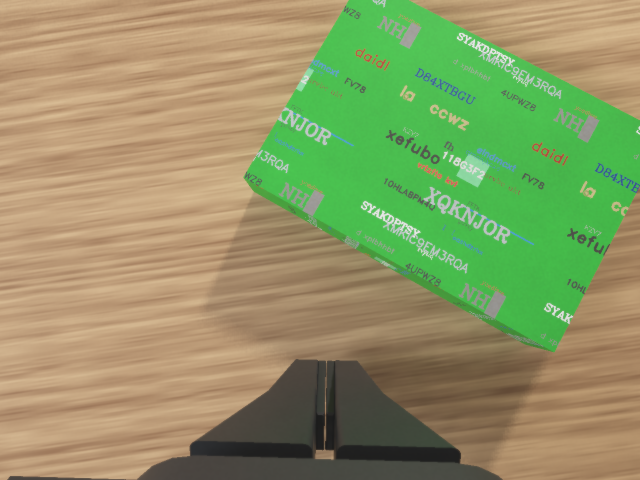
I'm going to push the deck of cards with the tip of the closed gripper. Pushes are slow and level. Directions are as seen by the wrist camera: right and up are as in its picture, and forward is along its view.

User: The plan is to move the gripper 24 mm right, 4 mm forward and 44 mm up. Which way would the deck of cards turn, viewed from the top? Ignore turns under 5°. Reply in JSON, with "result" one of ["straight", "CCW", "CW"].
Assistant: {"result": "straight"}
